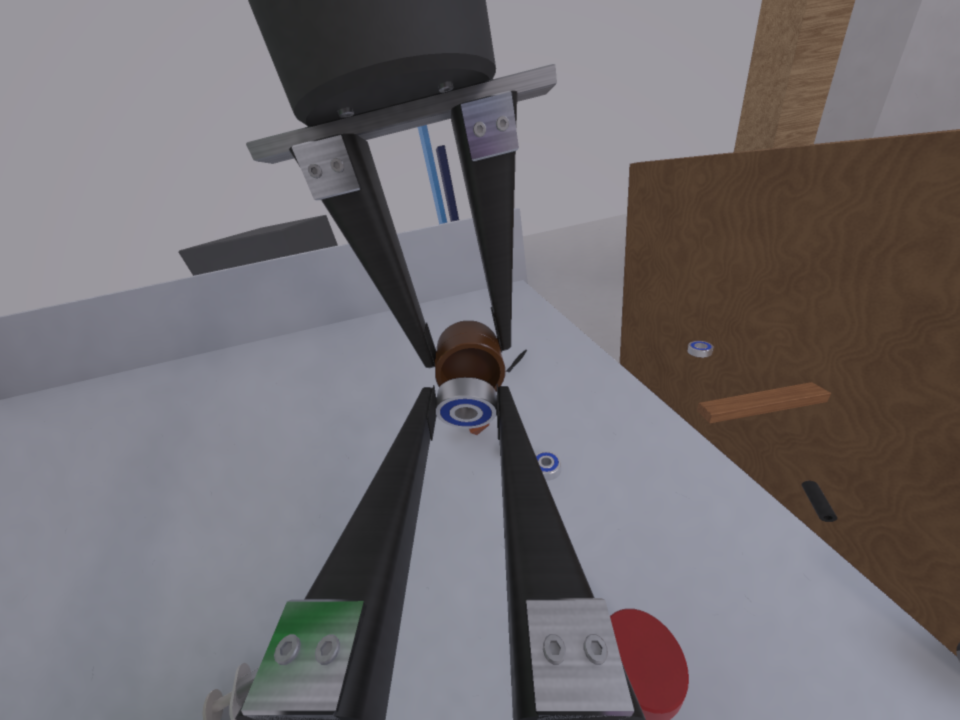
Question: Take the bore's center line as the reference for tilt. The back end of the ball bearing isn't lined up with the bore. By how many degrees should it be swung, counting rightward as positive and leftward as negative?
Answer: +6°

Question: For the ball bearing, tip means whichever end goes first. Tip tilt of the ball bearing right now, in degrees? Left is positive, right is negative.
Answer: -6°

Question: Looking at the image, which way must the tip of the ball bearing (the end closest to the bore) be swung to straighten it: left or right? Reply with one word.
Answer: left

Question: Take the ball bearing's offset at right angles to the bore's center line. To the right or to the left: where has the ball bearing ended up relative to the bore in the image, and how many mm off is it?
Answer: To the left, 2.7 mm

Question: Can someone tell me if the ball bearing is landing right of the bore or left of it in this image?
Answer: It's landing left of it.

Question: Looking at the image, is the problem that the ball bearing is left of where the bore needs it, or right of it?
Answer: It's left of it.

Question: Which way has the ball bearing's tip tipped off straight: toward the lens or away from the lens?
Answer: Toward the lens, by 18°.

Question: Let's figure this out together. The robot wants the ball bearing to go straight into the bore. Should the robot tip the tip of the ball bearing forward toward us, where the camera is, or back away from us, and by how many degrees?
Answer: Back away from us, 18 degrees.

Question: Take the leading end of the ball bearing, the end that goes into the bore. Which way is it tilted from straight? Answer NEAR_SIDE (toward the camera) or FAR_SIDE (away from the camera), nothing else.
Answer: NEAR_SIDE

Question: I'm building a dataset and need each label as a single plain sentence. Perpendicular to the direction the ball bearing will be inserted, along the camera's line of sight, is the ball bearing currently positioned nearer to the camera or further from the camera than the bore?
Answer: It is positioned further from the camera.
